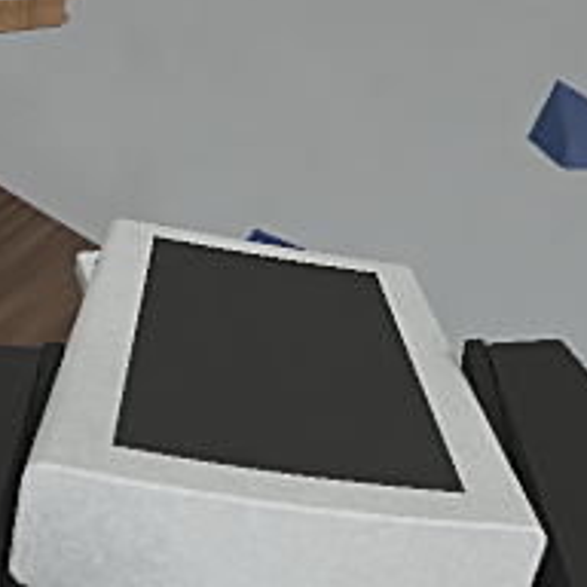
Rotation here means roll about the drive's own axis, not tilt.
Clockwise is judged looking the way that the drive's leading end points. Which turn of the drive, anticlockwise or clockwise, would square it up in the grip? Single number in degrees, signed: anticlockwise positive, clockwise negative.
10.7
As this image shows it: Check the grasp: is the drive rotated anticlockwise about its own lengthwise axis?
no
